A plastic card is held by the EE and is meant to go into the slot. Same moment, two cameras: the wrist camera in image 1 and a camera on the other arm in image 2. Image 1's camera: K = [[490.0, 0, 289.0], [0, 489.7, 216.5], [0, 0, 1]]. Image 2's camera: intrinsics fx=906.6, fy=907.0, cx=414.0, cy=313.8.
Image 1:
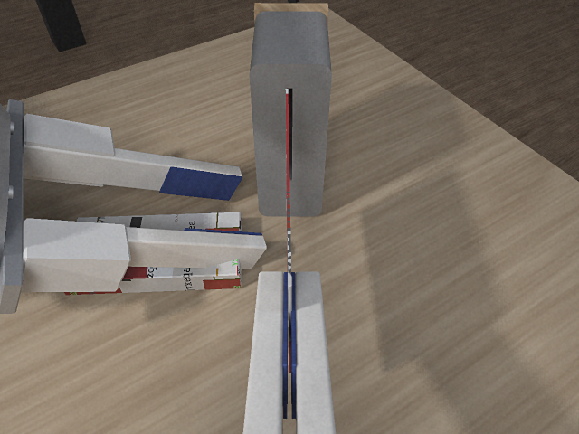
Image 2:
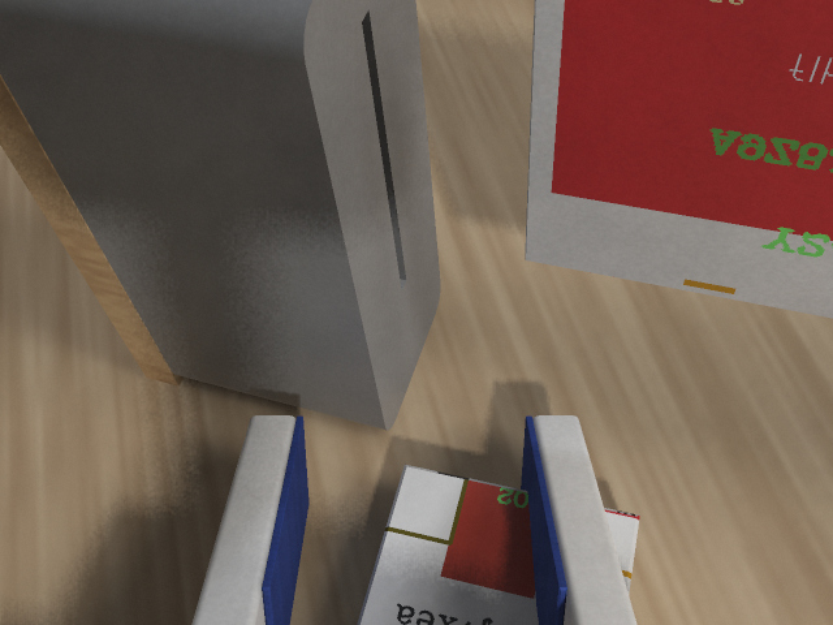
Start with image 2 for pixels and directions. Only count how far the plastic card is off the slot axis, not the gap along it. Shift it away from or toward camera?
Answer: Away
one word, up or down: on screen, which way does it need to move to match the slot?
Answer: down
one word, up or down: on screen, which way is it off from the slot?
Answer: up
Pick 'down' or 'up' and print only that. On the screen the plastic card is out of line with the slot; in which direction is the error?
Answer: up
